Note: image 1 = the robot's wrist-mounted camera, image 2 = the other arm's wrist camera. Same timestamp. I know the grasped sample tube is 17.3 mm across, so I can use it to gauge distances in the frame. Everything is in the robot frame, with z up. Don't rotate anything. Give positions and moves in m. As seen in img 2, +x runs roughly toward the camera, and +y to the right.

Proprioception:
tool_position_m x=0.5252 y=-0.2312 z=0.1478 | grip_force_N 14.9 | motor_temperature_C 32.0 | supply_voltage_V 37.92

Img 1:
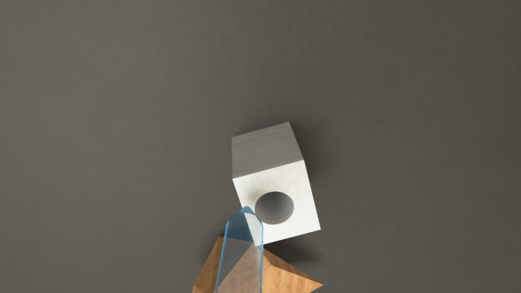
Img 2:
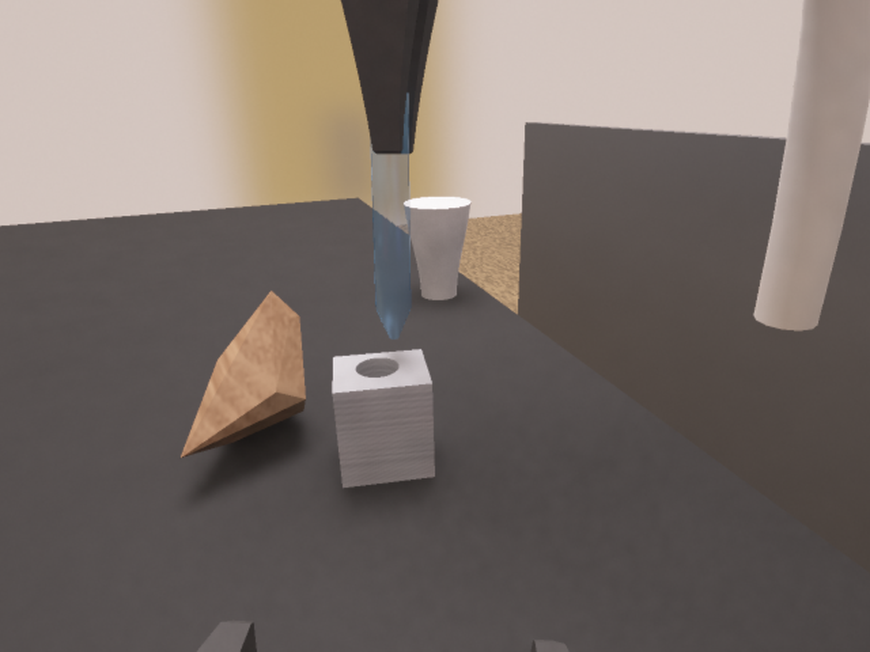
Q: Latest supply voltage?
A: 37.92 V
